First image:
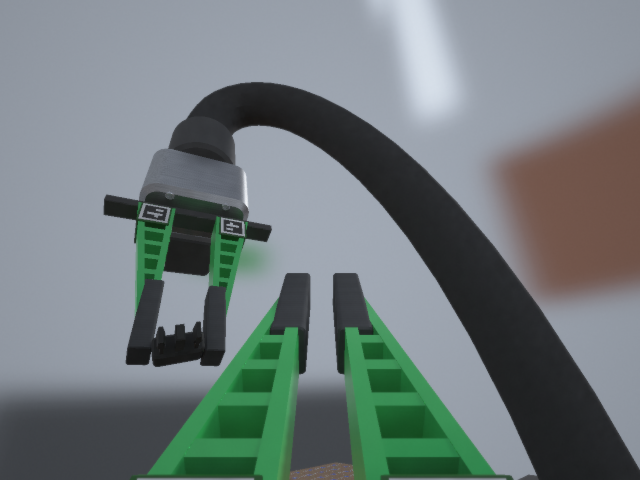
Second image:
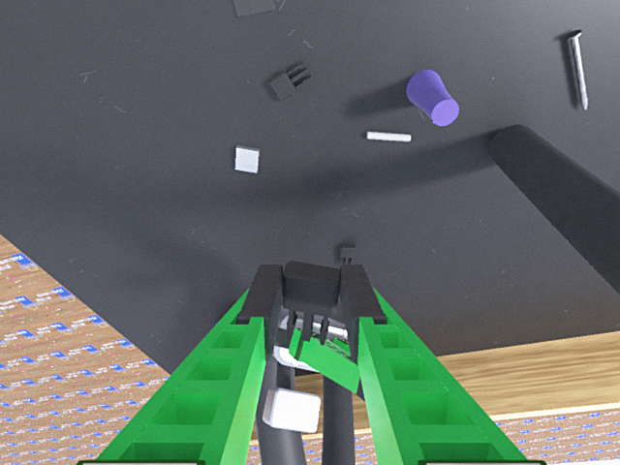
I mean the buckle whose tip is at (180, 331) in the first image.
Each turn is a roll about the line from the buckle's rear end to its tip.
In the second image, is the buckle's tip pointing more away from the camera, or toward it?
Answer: Away
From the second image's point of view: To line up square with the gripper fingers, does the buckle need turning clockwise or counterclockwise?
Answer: Counterclockwise
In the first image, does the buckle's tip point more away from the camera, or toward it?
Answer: Toward
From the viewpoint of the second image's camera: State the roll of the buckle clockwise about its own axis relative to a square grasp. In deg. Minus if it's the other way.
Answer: 11
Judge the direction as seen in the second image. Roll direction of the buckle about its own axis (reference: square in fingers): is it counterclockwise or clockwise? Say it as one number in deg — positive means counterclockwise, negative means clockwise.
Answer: -11
